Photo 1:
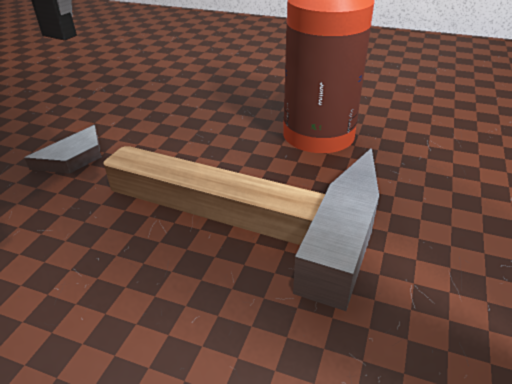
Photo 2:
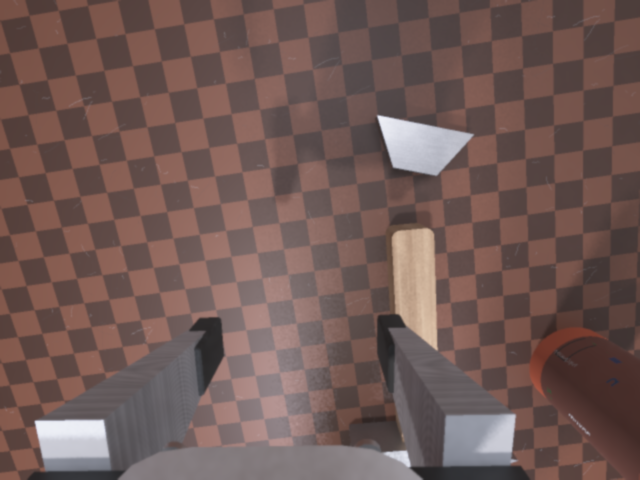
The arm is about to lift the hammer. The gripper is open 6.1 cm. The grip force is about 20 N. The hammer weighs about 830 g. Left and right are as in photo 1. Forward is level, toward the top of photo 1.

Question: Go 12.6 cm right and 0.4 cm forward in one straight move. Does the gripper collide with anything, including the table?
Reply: No.
